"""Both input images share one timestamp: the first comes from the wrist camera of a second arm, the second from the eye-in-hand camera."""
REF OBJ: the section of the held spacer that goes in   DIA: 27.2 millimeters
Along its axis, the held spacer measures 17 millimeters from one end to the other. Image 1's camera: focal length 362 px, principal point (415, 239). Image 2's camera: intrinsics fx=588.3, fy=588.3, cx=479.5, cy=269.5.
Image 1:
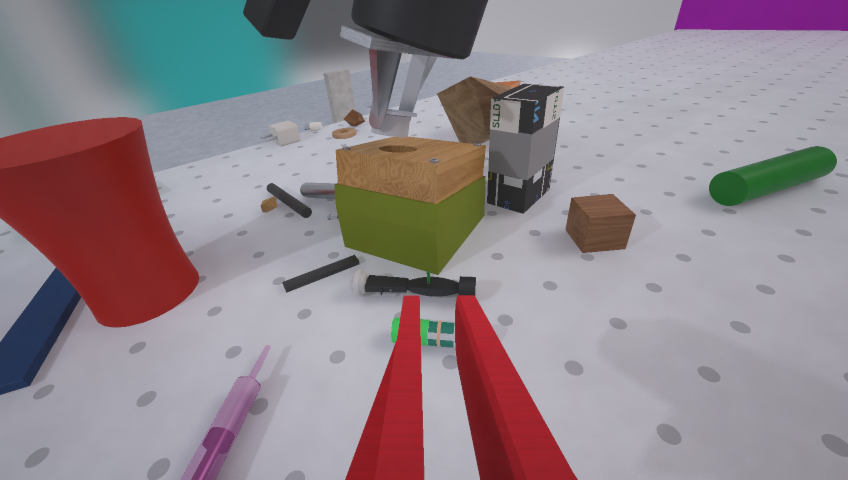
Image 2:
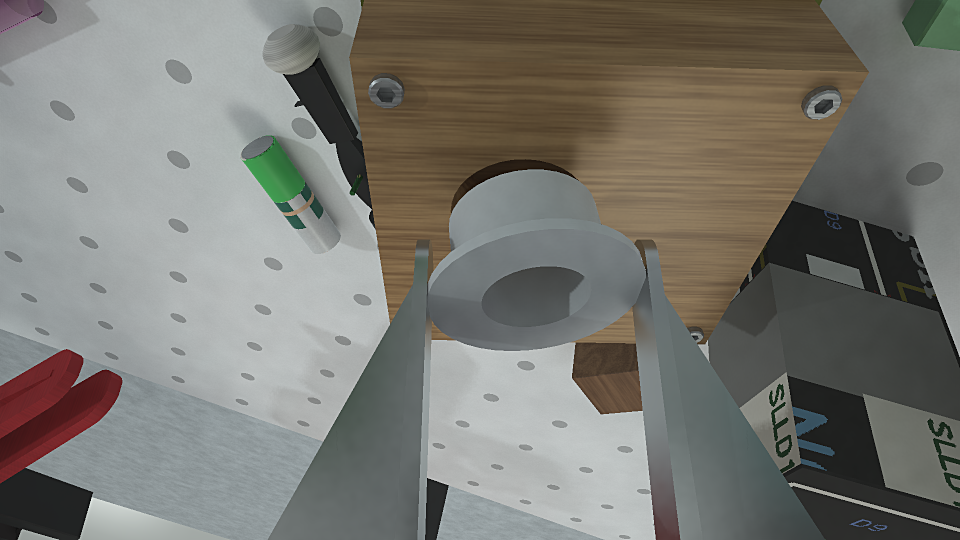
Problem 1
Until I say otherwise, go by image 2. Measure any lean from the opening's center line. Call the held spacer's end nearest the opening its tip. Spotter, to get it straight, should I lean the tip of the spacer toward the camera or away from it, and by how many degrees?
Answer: Away from the camera, 4.6°
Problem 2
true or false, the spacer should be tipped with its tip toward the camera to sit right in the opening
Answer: false
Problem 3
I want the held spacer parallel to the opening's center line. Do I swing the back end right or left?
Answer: left
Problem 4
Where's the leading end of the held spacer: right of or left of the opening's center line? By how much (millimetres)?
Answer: right, 0.4 mm
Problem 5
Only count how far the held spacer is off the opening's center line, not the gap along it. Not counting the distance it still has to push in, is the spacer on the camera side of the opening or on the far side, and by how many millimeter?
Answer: On the camera side, 7.2 mm.
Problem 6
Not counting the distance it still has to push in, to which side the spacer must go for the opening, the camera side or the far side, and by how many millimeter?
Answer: To the far side, 7.2 mm.
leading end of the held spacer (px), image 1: (389, 134)
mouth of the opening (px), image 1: (398, 148)
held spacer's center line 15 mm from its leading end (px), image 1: (391, 112)
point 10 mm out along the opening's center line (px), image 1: (398, 134)
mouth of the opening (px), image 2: (519, 213)
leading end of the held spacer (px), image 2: (522, 222)
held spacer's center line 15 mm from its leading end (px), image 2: (534, 290)
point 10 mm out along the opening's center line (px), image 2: (521, 249)
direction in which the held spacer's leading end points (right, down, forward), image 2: [-0.10, -0.81, 0.58]
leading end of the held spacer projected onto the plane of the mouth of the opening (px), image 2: (520, 186)
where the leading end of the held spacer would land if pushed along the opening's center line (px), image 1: (389, 147)
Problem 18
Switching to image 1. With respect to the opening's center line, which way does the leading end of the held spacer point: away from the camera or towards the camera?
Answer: towards
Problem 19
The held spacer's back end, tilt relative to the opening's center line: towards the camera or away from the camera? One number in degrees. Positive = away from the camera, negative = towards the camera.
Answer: 2.7
